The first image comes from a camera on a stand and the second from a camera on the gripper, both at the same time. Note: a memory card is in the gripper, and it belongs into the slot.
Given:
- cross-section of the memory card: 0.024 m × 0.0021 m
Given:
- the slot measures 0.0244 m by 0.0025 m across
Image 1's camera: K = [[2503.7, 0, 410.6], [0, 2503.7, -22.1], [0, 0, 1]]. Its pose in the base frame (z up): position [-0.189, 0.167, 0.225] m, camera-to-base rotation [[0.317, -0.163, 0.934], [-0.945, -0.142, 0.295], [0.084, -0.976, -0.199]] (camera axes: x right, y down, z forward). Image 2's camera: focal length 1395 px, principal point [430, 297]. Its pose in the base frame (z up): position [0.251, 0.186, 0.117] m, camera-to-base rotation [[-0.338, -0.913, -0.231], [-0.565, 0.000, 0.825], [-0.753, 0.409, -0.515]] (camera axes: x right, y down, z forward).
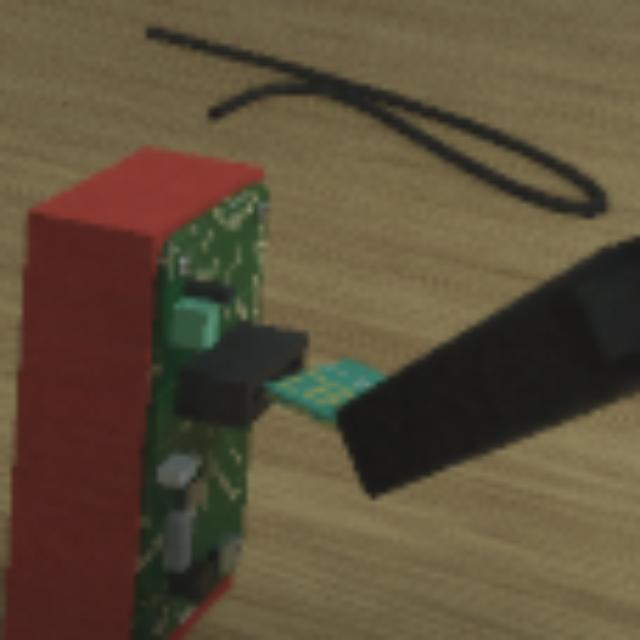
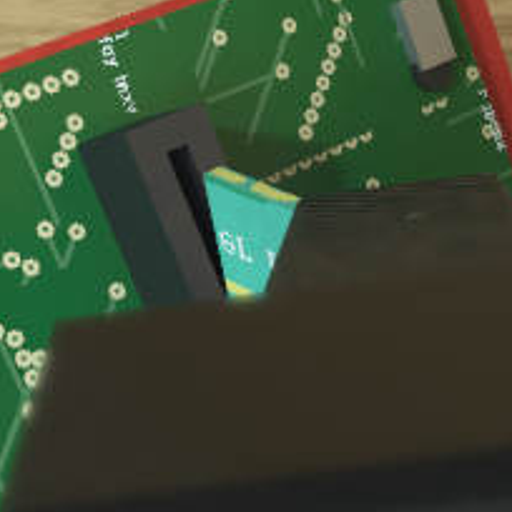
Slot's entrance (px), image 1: [277, 380]
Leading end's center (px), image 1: [305, 376]
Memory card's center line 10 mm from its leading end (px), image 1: [345, 395]
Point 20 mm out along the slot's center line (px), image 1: [377, 400]
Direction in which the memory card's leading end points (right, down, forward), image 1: [-0.76, -0.25, 0.60]
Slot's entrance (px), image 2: [221, 257]
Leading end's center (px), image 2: [233, 277]
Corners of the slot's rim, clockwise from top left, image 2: [166, 152], [187, 143], [273, 357], [254, 367]
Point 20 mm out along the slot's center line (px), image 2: [316, 252]
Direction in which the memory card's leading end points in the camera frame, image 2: [-0.69, -0.30, 0.66]
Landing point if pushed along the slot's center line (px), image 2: [207, 278]
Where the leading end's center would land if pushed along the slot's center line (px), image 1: [275, 370]

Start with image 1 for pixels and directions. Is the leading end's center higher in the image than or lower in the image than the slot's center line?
Higher

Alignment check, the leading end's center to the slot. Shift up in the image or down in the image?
Down

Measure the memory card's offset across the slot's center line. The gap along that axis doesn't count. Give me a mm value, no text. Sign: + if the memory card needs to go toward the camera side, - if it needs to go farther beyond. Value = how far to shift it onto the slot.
-2.2

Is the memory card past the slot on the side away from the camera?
No

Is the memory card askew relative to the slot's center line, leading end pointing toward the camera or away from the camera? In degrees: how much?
Away, 18°

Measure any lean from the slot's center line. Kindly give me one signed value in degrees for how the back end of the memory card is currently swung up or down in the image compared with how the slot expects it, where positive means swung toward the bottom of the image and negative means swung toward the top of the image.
+11°

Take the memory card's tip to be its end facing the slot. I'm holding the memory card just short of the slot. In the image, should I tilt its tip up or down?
Down
